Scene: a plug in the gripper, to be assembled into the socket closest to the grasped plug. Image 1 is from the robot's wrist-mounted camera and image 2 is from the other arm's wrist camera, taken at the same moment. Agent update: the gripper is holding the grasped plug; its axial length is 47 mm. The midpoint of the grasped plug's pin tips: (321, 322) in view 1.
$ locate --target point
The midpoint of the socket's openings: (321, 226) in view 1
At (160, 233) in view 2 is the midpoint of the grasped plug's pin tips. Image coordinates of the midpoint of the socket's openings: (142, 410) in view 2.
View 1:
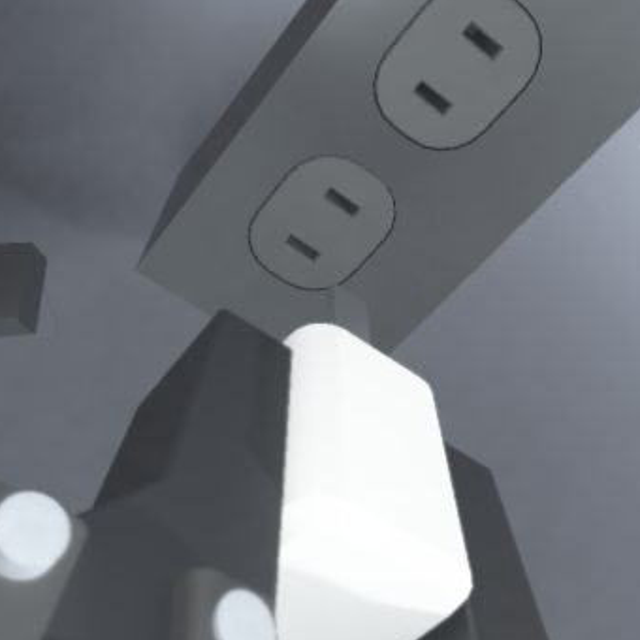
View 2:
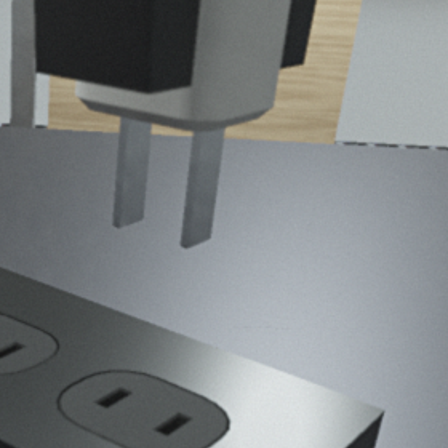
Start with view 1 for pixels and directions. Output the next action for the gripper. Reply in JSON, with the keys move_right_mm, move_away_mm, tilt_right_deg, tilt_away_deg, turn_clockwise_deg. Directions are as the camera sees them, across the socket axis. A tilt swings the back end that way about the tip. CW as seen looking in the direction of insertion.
{"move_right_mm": 0.0, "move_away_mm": 0.0, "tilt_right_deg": 0, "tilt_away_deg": 0, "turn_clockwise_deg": 0}
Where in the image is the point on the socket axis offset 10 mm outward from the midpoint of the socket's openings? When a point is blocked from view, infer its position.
(321, 251)
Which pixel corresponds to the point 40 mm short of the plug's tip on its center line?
(322, 551)
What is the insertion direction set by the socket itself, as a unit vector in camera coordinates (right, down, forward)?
[0.00, -0.46, 0.89]
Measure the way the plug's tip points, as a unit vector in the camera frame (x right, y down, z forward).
[0.00, -0.46, 0.89]
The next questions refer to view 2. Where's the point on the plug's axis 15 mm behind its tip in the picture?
(170, 135)
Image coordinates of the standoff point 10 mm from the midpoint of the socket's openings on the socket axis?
(148, 359)
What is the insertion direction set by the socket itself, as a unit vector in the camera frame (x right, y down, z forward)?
[-0.05, 0.88, 0.47]
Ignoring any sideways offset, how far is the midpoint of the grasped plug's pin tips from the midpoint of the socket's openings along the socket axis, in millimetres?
31.9 mm
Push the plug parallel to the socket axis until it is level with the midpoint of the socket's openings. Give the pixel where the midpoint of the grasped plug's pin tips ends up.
(142, 410)
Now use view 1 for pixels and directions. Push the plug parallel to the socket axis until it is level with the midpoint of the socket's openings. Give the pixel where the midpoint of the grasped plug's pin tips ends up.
(321, 226)
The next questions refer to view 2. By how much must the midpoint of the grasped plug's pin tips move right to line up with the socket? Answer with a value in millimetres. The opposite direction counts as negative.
0.0
